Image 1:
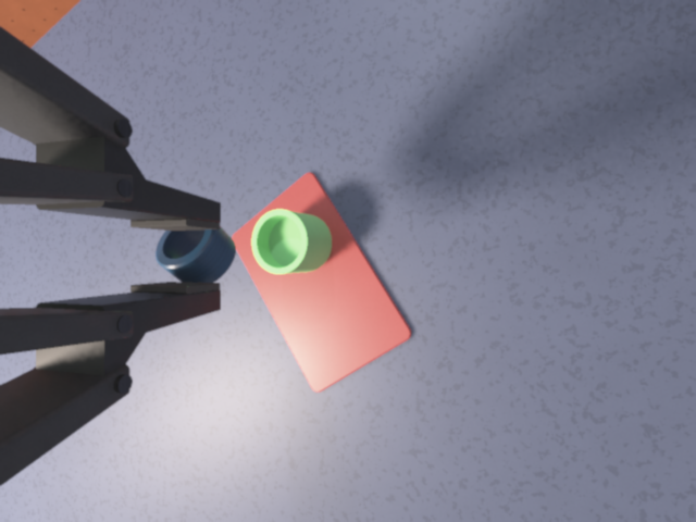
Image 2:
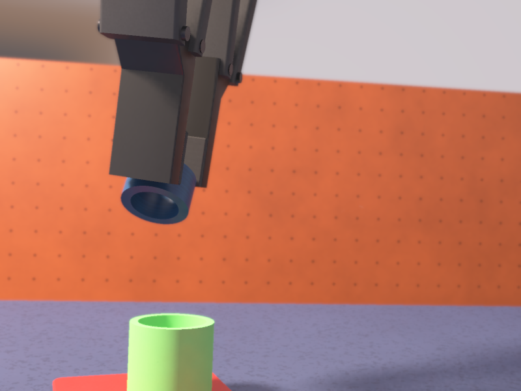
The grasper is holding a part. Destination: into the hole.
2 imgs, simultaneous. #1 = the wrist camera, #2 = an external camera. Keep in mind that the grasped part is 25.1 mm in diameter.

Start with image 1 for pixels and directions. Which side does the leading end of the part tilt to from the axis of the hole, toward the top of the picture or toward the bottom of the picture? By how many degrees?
33° down
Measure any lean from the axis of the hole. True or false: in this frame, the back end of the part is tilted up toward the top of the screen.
True
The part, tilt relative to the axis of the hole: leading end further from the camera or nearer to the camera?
Nearer
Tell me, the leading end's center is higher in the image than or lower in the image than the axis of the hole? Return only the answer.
Lower
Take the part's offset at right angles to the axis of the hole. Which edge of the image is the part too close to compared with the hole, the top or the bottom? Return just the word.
bottom
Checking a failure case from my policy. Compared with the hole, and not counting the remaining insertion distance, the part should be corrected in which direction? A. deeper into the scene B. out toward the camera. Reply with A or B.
B
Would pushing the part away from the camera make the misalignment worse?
Yes
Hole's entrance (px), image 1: (278, 241)
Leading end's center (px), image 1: (207, 260)
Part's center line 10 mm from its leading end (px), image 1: (191, 245)
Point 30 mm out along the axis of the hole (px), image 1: (239, 239)
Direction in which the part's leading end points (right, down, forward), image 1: [0.34, 0.55, 0.77]
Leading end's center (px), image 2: (154, 205)
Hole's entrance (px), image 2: (172, 321)
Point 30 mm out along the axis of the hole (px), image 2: (175, 240)
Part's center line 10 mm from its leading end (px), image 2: (161, 183)
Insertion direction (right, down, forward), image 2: [-0.03, 1.00, -0.02]
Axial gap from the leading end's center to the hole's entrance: 43 mm
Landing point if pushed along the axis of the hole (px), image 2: (150, 323)
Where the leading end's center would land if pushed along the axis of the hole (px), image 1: (269, 259)
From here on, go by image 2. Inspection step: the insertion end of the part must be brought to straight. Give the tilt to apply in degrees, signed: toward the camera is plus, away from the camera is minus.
-32°
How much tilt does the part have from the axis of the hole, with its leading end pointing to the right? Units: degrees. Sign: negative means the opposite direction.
-11
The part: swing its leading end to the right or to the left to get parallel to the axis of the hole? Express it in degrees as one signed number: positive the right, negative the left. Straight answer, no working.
11
